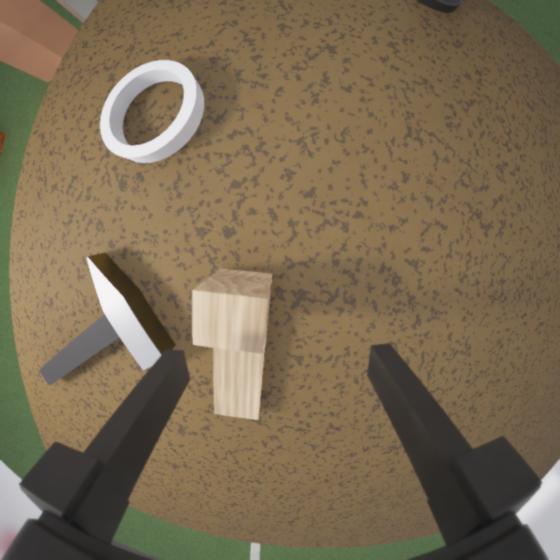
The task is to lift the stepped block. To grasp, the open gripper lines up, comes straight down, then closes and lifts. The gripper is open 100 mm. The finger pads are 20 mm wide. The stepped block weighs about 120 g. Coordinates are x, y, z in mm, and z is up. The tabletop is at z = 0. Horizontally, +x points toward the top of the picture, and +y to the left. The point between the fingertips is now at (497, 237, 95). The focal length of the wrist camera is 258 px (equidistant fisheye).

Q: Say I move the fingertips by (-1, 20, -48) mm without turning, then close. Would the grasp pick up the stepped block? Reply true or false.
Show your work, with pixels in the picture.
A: Open fingertips: (183, 330) and (320, 328)
Their height above the table: 47 mm
Way in: clear.
The fingers overlap it by 26 mm from their tips.
Width at the pads: 47 mm
Once gripped, the pads press on it about 5° from head-on.
Weight: about 120 g
Center of mass: (238, 335), 16 mm horizontally from the middle of where it's gripped
The pads can hold that.
Answer: true
